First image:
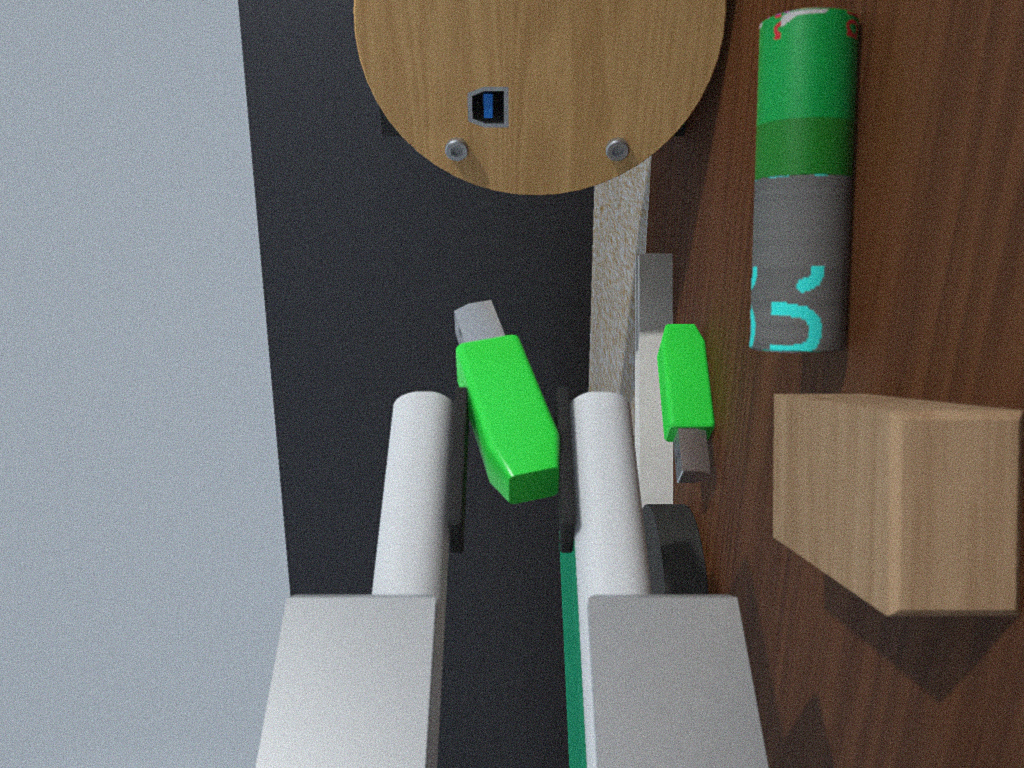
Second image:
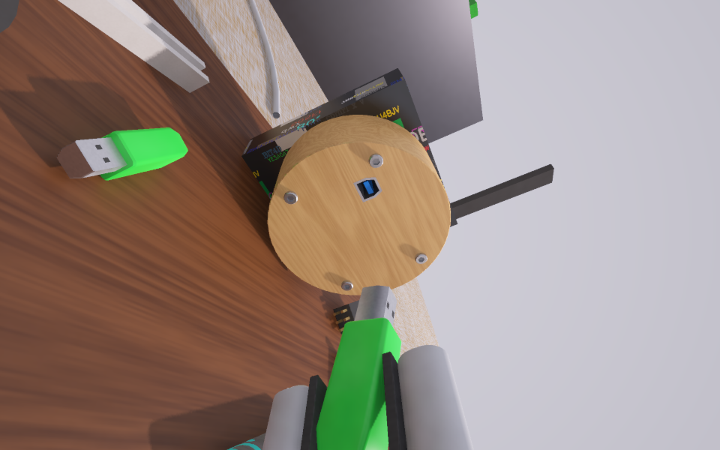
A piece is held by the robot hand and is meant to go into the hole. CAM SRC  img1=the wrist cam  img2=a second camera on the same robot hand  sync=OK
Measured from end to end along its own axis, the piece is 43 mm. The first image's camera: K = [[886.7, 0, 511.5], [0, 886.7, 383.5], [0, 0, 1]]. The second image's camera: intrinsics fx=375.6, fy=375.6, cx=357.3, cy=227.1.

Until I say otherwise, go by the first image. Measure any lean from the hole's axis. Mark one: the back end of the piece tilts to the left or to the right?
right

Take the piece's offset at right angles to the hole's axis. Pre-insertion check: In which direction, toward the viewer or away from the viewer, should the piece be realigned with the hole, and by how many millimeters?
Toward the viewer, 6.9 mm
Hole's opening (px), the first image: [488, 107]
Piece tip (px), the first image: [472, 318]
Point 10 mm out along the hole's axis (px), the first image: [487, 126]
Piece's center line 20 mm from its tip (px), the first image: [498, 387]
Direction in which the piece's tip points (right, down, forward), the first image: [-0.26, -0.67, 0.70]
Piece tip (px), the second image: [380, 294]
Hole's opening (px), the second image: [368, 188]
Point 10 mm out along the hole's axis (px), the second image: [370, 199]
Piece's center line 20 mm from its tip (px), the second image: [367, 360]
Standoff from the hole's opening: 74.7 mm
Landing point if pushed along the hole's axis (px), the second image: [365, 174]
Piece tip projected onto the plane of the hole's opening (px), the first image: [482, 132]
